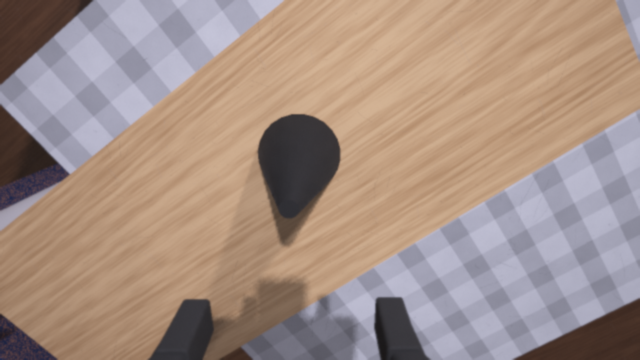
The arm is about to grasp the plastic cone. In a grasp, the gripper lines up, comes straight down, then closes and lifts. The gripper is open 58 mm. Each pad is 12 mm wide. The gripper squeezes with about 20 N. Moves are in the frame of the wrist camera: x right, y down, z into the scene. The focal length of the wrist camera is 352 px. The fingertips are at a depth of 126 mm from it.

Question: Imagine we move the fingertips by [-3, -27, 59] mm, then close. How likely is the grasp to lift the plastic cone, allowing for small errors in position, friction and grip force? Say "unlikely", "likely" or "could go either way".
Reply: unlikely
